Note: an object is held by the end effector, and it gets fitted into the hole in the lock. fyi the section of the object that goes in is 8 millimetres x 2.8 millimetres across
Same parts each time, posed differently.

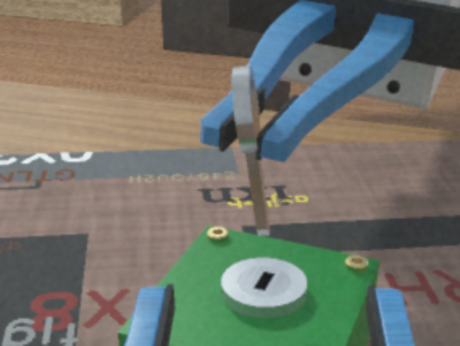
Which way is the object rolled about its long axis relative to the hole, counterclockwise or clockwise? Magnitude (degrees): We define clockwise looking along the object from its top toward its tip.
counterclockwise, 17°
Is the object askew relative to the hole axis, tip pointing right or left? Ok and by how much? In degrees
right, 9°
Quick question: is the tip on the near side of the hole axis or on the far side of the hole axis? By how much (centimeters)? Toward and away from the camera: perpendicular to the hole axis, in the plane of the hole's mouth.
far side, 0.18 cm
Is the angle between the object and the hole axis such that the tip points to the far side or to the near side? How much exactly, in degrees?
near side, 3°
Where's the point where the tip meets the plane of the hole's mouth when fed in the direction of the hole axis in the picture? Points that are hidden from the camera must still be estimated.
(263, 277)

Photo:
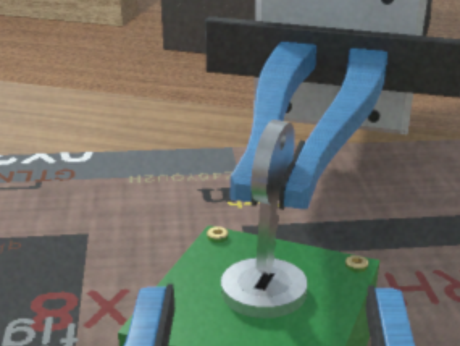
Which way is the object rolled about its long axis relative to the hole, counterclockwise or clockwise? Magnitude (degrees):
clockwise, 1°
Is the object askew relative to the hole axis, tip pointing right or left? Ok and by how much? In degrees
left, 2°
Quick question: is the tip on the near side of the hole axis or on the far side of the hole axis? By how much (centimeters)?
far side, 0.24 cm
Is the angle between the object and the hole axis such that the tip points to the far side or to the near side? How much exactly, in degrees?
far side, 3°
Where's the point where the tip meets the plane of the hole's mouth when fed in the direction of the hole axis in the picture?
(265, 275)

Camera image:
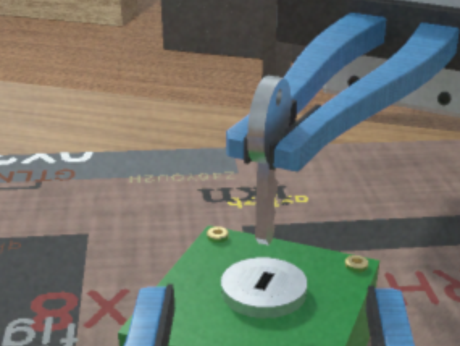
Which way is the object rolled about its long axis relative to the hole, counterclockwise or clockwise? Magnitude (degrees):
0°
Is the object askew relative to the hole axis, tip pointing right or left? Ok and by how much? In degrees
0°
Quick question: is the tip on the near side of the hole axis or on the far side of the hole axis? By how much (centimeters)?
0.00 cm
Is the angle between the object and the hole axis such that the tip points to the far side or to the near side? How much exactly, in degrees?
0°
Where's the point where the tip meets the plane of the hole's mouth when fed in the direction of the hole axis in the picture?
(264, 281)
